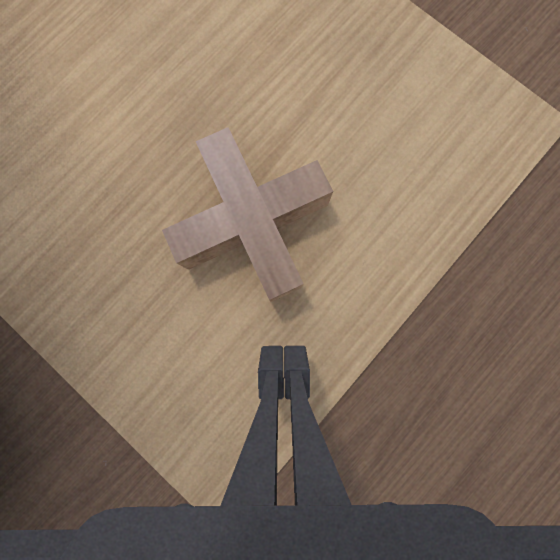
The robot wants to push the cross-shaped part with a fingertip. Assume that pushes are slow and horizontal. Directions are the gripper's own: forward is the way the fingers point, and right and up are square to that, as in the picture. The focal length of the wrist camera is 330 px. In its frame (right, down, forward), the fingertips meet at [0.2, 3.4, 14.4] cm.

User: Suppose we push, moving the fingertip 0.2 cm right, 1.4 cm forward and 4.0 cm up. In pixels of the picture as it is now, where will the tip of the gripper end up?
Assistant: [286, 263]

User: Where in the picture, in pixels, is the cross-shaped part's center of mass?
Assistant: [250, 217]

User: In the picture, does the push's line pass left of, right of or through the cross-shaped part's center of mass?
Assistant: Right of it

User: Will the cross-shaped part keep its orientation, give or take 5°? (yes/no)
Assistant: no

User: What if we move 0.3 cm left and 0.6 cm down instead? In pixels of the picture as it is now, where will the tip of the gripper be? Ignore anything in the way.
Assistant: [276, 371]

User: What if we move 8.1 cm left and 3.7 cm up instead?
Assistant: [86, 277]

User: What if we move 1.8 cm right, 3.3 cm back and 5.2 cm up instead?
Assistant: [342, 247]
